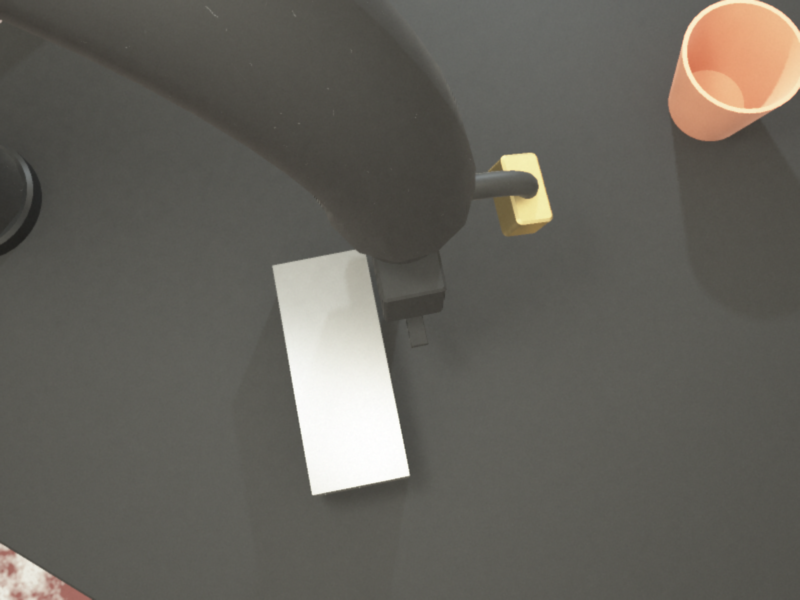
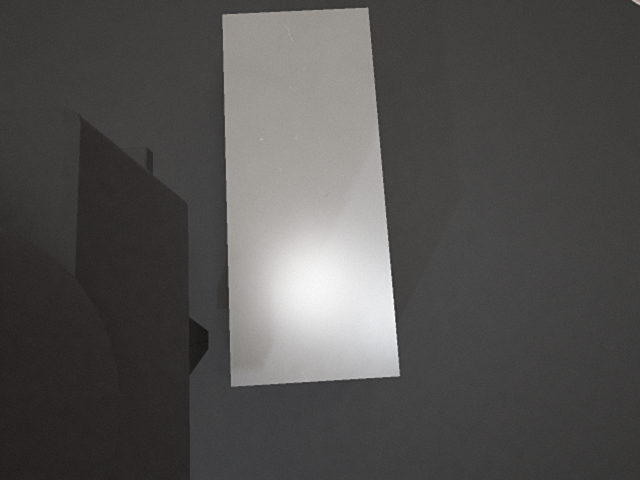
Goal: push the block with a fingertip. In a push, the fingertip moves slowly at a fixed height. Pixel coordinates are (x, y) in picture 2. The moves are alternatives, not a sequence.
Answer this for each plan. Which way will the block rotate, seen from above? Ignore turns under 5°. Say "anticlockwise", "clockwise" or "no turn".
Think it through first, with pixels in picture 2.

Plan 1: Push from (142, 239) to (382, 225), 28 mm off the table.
Center of mass: (306, 198)
Looking along the push, its line passes 15 mm right of the center of mass.
Pushing on the right turns it counterclockwise.
Answer: anticlockwise

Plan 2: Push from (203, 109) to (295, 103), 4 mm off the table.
Center of mass: (306, 198)
Looking along the push, its line passes 59 mm left of the center of mass.
Pushing on the left turns it clockwise.
Answer: clockwise

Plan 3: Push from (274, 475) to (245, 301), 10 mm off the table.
Center of mass: (306, 198)
Looking along the push, its line passes 38 mm left of the center of mass.
Pushing on the left turns it clockwise.
Answer: clockwise

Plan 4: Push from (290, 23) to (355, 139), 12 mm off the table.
Center of mass: (306, 198)
Looking along the push, its line passes 37 mm left of the center of mass.
Pushing on the left turns it clockwise.
Answer: clockwise

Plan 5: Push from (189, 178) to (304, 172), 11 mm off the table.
Center of mass: (306, 198)
Looking along the push, its line passes 18 mm left of the center of mass.
Pushing on the left turns it clockwise.
Answer: clockwise

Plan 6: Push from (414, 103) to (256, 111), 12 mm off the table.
Center of mass: (306, 198)
Looking along the push, its line passes 51 mm right of the center of mass.
Pushing on the right turns it counterclockwise.
Answer: anticlockwise

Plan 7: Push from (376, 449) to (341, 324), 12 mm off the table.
Center of mass: (306, 198)
The line of the push goes through the center of mass.
That leaves almost no lever to turn it.
Answer: no turn

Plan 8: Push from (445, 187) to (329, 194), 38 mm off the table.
Center of mass: (306, 198)
Looking along the push, its line passes 2 mm left of the center of mass.
That leaves almost no lever to turn it.
Answer: no turn
